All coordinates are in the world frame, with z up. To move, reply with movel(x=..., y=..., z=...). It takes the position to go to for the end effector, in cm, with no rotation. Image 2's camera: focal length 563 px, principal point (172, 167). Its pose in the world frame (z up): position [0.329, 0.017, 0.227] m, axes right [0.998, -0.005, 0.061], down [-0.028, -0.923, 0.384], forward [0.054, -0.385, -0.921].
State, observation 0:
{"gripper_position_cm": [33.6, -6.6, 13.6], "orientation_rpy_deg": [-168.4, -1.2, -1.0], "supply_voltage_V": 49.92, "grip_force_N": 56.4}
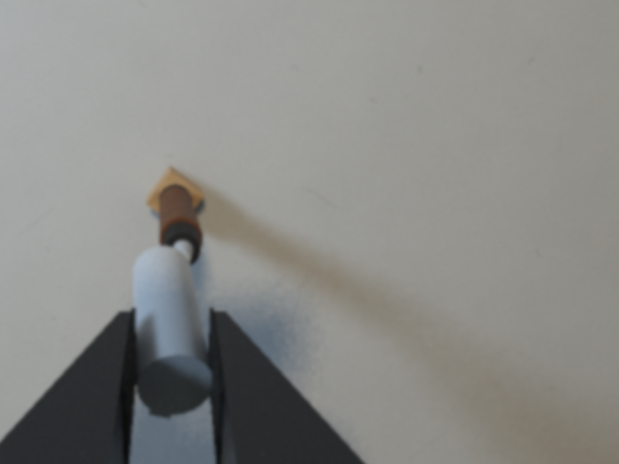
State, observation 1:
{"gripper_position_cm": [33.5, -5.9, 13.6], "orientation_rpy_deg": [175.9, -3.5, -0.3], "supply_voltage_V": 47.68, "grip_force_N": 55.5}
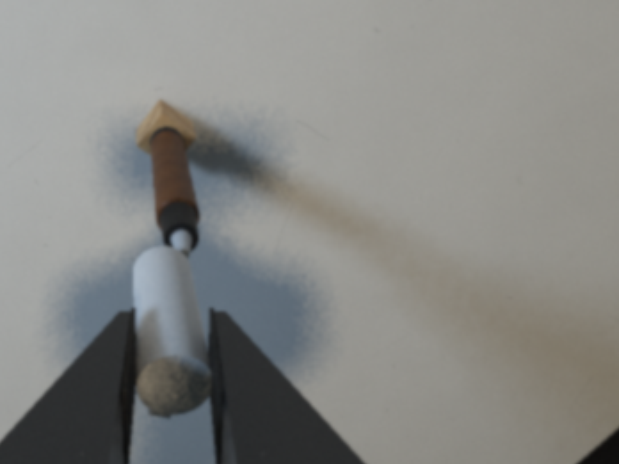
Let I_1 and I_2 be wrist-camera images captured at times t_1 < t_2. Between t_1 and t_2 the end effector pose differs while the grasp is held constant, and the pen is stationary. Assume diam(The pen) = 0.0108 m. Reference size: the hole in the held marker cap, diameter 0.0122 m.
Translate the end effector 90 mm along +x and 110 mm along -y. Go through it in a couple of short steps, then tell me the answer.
Now at [33.5, -5.9, 13.6]
Move by [9.0, -11.0, 0.0]
x: 33.5 + 9.0 = 42.5
y: -5.9 - 11.0 = -16.9
z: 13.6 + 0.0 = 13.6
Final answer: movel(x=42.5, y=-16.9, z=13.6)
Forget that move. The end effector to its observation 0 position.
movel(x=33.6, y=-6.6, z=13.6)
